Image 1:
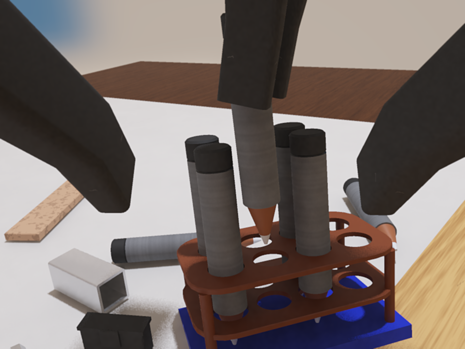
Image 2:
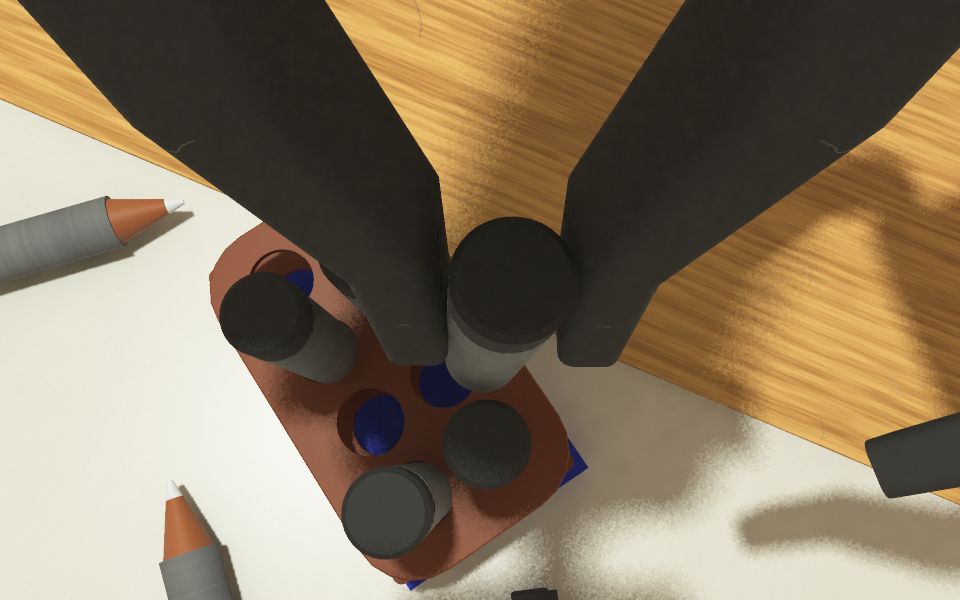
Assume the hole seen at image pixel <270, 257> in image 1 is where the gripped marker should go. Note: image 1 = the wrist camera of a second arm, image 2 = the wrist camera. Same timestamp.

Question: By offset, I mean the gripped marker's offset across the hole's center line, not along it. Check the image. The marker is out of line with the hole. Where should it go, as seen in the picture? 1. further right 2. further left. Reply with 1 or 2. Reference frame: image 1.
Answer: 1
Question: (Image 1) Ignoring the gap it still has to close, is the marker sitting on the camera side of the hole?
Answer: Yes
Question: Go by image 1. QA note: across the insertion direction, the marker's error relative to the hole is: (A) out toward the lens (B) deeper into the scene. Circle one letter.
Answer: A
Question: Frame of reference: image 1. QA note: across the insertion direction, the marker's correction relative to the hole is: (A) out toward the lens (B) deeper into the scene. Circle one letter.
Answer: B
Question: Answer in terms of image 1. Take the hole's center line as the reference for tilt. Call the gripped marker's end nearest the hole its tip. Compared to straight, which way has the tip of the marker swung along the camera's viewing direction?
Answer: Away from the camera
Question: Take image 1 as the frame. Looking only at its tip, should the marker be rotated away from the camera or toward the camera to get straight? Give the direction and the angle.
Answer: Toward the camera, 4.1°
